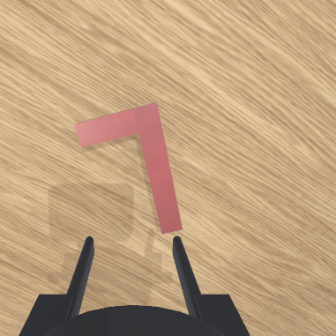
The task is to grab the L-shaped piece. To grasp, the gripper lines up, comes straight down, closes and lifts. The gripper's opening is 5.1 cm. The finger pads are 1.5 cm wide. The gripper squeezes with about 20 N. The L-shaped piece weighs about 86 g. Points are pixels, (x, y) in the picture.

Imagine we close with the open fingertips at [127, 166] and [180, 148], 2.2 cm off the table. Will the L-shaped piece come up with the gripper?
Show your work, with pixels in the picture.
Way in: clear.
The fingers overlap it by 0.5 cm from their tips.
Width at the pads: 2.1 cm
Once gripped, the pads press on it head-on.
Weight: about 86 g
Center of mass: [143, 157], 1.1 cm horizontally from the middle of where it's gripped
The pads can hold that.
Answer: Yes
